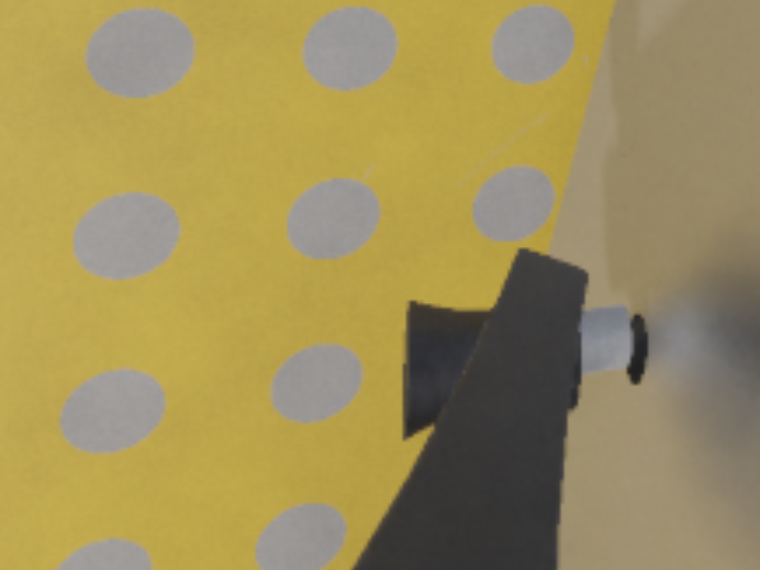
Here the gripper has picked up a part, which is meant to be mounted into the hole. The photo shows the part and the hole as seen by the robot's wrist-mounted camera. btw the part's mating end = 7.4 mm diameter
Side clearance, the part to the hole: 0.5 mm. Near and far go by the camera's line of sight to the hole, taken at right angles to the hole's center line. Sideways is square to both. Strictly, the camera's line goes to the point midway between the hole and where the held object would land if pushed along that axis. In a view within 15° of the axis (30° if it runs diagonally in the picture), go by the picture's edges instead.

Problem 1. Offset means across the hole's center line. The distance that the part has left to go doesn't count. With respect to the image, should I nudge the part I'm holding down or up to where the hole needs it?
down

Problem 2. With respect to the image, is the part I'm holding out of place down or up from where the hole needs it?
up

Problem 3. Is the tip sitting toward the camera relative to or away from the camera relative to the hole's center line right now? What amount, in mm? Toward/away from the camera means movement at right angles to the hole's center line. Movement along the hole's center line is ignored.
Toward, 1.3 mm

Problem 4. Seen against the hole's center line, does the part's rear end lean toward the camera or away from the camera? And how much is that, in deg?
Away, 7.0°

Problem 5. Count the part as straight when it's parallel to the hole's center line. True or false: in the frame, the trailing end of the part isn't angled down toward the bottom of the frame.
False

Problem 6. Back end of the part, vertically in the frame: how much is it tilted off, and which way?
6.7°, down
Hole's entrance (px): (636, 348)
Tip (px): (625, 335)
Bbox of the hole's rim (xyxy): [625, 313, 647, 385]
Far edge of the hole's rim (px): (625, 348)
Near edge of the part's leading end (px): (631, 335)
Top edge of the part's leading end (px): (623, 304)
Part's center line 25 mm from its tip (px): (435, 363)
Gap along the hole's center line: 2.2 mm
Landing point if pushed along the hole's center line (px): (640, 335)
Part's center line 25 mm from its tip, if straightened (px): (440, 336)
